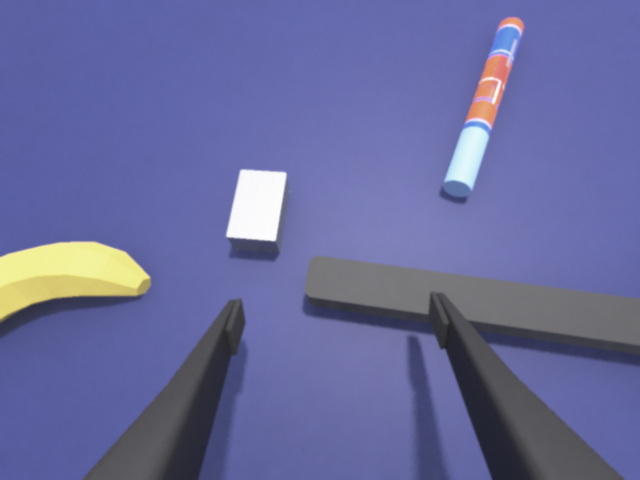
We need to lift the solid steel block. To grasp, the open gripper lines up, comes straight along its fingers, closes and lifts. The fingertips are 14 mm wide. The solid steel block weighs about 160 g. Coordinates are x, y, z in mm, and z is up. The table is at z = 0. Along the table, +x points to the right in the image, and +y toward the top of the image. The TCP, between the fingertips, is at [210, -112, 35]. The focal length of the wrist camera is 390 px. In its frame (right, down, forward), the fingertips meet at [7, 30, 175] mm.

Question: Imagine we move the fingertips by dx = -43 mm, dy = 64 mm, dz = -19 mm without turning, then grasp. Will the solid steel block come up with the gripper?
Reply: Yes
